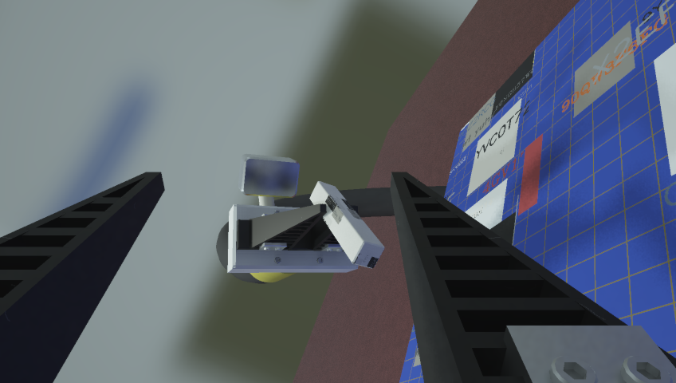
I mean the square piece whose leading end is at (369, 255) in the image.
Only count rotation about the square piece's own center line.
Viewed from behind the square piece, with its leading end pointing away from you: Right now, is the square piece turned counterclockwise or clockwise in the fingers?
counterclockwise
